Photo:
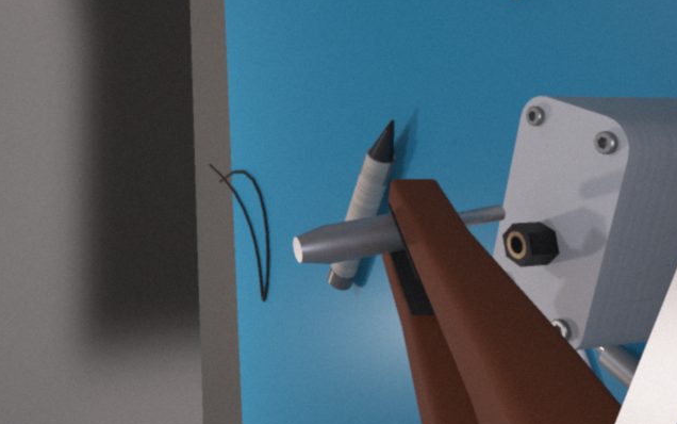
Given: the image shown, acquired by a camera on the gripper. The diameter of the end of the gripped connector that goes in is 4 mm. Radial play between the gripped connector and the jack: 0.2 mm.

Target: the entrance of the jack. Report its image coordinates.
(516, 244)
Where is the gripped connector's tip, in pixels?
(501, 212)
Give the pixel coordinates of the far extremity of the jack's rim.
(510, 245)
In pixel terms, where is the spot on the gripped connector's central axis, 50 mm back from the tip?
(317, 246)
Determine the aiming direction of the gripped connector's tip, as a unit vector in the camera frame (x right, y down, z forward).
[0.96, -0.12, 0.24]
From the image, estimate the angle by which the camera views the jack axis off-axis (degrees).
51°
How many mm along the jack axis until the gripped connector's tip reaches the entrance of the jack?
1.3 mm
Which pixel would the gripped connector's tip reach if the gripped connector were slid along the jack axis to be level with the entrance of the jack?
(506, 211)
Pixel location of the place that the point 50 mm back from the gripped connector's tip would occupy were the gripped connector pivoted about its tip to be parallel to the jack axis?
(317, 221)
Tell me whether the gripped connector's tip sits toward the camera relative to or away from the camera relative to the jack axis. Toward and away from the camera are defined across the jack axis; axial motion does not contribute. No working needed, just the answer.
Away
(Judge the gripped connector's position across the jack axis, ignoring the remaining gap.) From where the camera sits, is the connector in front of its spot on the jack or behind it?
behind
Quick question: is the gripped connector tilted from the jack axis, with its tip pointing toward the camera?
Yes
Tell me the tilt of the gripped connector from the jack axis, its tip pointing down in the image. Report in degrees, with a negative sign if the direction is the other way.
-6
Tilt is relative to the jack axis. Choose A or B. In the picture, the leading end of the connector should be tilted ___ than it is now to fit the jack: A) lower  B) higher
A
